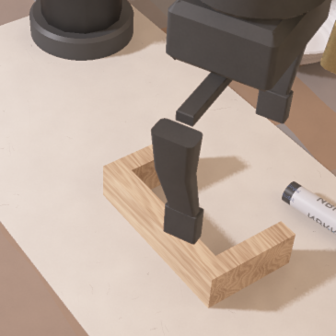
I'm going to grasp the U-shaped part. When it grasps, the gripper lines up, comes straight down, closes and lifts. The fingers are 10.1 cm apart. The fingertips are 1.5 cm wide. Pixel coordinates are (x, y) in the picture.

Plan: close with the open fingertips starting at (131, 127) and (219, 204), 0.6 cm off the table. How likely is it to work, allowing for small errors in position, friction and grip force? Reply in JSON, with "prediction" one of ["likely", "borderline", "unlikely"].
{"prediction": "likely"}
